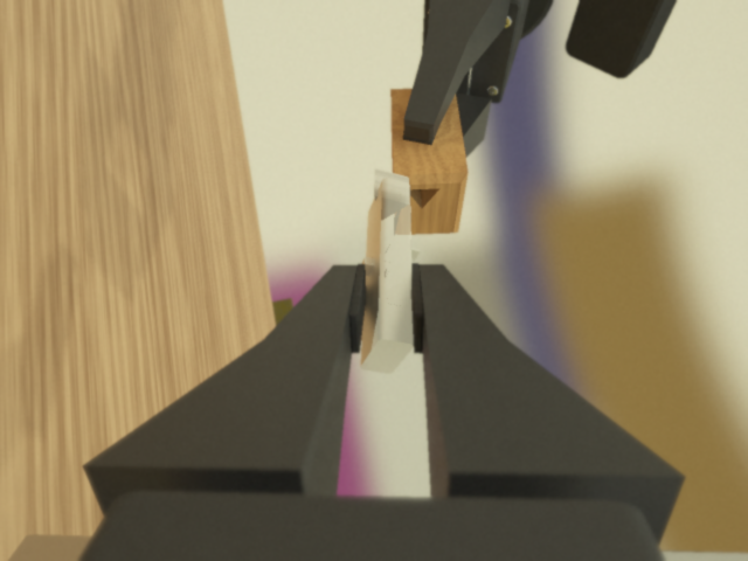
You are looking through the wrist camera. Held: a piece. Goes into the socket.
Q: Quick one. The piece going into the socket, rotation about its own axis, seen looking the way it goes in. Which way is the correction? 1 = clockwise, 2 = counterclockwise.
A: 2
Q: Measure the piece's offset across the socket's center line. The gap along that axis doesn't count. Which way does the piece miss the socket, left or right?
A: left
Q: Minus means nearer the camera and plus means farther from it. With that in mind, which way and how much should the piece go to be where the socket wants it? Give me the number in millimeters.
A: +15.3 mm
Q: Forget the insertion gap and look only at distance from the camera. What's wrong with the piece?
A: Too close to the camera.
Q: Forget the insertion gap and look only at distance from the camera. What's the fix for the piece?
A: Move it away from the camera.
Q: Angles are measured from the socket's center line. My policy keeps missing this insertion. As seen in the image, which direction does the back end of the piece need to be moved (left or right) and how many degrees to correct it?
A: Right, 2 degrees
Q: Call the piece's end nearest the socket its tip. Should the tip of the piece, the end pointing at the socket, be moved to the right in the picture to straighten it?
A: No
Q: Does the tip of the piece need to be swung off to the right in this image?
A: No.
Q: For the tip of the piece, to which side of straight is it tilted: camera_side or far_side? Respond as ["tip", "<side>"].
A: ["tip", "far_side"]
